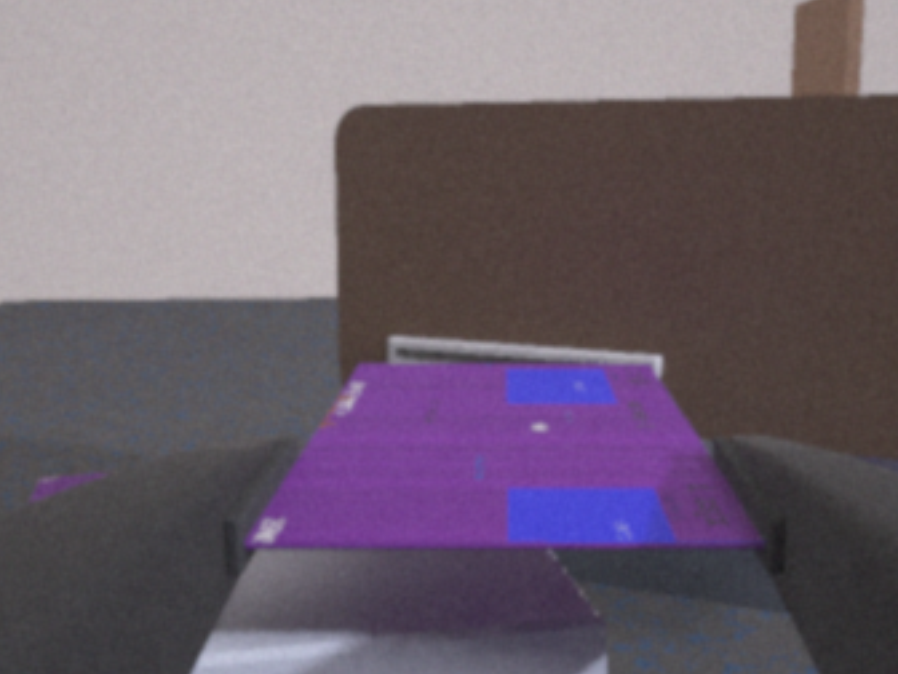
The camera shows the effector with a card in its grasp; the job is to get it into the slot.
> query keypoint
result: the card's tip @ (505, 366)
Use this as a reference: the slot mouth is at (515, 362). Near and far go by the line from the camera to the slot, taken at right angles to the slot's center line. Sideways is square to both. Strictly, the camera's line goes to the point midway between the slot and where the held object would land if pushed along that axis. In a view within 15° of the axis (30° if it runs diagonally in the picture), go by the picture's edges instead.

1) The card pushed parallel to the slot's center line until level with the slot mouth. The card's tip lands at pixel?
(539, 349)
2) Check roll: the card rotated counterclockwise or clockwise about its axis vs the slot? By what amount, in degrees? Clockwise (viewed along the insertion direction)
0°
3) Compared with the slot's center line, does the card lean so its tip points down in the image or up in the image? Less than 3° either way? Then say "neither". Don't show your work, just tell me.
up
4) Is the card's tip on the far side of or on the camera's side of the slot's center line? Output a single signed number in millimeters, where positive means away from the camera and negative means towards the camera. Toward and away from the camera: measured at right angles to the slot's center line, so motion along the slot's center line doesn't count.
-6.1
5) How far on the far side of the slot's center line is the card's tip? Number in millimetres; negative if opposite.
-6.1
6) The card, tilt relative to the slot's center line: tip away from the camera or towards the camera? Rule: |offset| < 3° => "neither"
away
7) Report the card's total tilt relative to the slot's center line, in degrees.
22°
